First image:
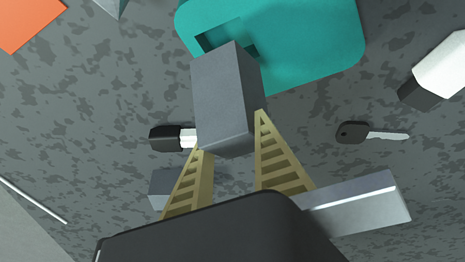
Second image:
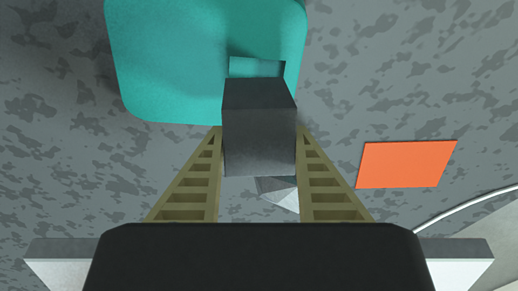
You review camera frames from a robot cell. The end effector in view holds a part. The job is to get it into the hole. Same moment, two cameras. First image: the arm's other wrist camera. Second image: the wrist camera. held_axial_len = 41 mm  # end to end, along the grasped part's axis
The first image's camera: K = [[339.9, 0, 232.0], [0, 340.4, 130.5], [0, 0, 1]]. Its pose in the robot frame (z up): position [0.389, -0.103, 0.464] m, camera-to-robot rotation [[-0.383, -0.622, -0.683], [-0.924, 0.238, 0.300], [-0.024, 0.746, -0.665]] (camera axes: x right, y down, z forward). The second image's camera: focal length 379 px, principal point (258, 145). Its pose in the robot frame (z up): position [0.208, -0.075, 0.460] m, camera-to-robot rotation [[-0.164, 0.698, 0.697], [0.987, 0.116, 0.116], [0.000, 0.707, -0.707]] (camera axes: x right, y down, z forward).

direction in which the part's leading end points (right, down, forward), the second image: [-0.05, -0.40, 0.91]
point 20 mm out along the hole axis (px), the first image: (226, 72)
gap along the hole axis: 14 mm
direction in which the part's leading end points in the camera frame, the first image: [-0.13, -0.92, 0.37]
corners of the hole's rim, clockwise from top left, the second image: (228, 56), (286, 60), (278, 105), (226, 101)

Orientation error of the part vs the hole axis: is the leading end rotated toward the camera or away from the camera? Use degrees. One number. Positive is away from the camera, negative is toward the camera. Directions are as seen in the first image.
-19

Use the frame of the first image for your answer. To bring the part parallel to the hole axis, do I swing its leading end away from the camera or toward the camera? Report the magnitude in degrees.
away, 19°
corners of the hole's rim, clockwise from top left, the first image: (193, 36), (239, 16), (260, 56), (217, 72)
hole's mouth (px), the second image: (255, 82)
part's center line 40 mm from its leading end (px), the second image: (259, 142)
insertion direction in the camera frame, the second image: [0.00, -0.71, 0.71]
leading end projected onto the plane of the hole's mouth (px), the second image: (254, 85)
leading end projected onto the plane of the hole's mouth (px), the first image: (226, 44)

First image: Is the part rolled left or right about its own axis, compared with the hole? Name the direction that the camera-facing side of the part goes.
left

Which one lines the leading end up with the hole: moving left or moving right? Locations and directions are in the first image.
right

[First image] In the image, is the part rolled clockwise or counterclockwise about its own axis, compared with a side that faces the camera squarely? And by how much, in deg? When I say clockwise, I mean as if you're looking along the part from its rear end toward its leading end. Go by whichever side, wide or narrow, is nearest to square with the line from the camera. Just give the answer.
counterclockwise, 27°
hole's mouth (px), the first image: (227, 46)
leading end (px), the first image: (225, 61)
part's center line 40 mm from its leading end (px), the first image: (236, 144)

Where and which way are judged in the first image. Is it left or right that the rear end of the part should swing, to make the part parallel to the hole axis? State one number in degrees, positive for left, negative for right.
10

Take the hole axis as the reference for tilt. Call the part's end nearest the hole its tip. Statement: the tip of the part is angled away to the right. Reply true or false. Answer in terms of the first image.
false
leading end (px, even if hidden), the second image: (254, 104)

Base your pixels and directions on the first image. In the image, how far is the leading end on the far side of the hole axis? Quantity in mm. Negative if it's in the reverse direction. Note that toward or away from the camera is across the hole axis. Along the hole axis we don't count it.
-1

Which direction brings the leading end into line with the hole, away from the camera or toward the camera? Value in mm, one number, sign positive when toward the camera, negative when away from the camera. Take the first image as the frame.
-1

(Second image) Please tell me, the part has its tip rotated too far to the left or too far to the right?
Too far to the left.

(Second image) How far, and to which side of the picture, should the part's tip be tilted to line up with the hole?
3° to the right
